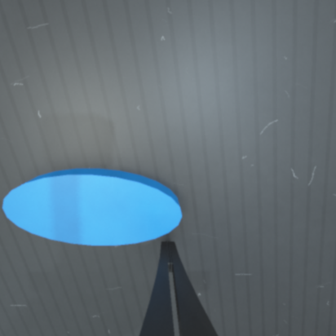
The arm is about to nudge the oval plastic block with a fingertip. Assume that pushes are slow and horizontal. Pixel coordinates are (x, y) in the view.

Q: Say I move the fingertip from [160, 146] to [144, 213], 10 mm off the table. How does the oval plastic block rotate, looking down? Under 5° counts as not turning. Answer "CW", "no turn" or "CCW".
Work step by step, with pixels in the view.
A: In the view, it goes mostly down.
The center of mass is at [95, 206].
The push's line passes right of the center of mass.
Pushing down, right of the center of mass, turns it clockwise.
Answer: CW
